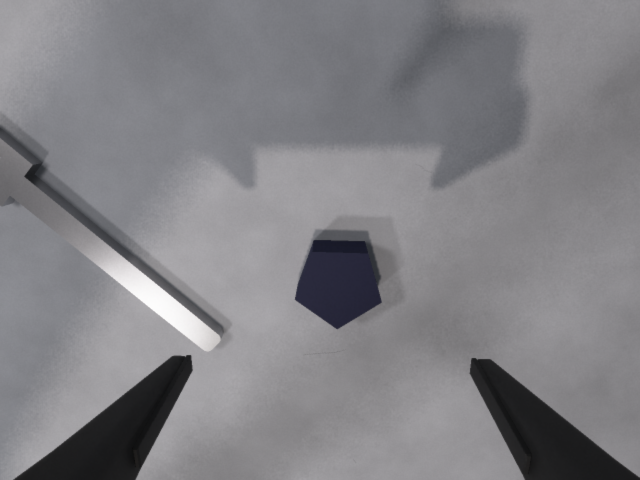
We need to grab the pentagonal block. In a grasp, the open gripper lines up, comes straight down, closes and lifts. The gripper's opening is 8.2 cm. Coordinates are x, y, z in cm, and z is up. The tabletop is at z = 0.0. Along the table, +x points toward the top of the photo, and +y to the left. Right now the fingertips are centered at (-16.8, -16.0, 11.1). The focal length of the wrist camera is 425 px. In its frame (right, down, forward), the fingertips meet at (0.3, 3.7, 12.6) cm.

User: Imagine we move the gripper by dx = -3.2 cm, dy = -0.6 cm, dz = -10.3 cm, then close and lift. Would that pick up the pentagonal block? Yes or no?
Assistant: No

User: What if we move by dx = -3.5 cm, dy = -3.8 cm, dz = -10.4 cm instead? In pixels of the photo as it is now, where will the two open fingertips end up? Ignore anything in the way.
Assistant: (324, 310) and (473, 311)

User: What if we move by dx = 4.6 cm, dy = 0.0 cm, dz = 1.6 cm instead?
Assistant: (152, 226) and (514, 228)
